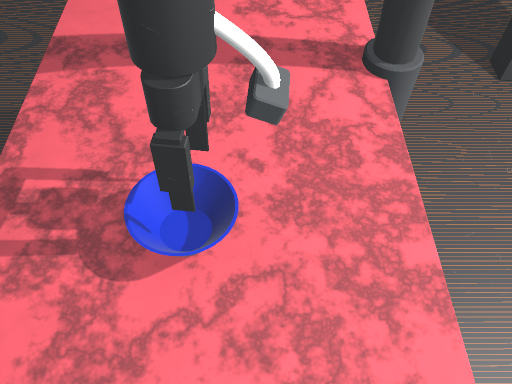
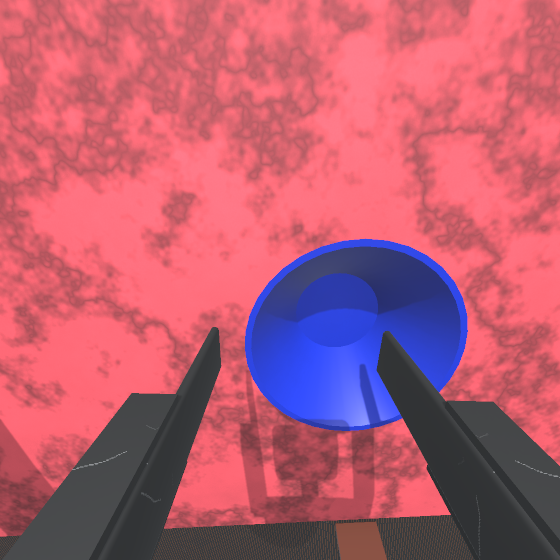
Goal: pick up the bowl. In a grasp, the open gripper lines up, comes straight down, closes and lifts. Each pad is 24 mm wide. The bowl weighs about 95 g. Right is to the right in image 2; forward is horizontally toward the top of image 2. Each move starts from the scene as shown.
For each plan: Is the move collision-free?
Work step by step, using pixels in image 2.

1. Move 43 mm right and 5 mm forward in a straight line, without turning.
Path of the gripper's tip: (299, 349) to (389, 341)
Height above the table: 58 mm to 58 mm
Nothing is in the way.
Answer: Yes

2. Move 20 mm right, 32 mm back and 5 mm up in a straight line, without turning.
Path of the gripper's tip: (299, 349) to (338, 409)
Height above the table: 58 mm to 63 mm
Nothing is in the way.
Answer: Yes

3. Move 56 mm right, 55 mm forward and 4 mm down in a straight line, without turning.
Path of the gripper's tip: (299, 349) to (432, 235)
Height above the table: 58 mm to 54 mm
Nothing is in the way.
Answer: Yes
